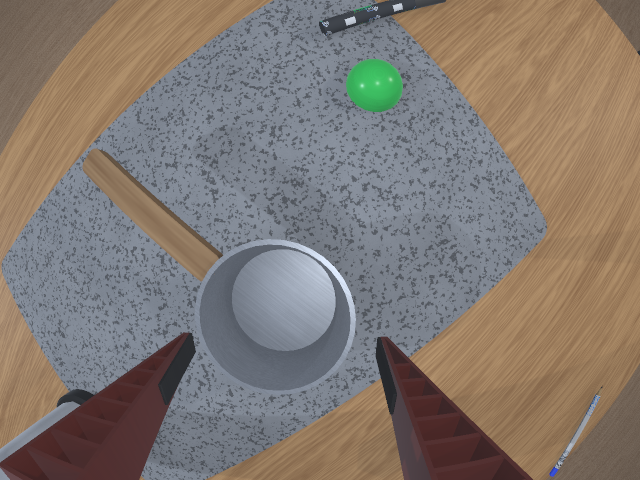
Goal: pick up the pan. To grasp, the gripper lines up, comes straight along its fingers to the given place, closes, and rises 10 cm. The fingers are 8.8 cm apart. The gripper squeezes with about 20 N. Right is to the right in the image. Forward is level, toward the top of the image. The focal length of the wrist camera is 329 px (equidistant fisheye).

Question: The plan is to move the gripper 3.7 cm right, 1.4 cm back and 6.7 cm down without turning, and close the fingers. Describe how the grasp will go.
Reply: It swings in the fingers, since they grip too far from its center of mass.

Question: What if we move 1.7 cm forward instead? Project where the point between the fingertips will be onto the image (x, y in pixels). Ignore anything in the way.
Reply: (281, 312)

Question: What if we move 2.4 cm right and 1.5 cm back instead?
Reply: (334, 376)

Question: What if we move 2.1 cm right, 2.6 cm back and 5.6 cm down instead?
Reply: (325, 354)

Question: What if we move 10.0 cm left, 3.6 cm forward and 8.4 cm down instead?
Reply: (165, 255)

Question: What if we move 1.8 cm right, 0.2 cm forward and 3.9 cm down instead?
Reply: (320, 322)

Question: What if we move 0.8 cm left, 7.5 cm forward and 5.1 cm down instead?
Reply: (278, 196)

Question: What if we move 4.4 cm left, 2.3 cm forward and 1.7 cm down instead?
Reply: (203, 290)

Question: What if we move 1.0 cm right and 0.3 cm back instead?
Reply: (303, 352)
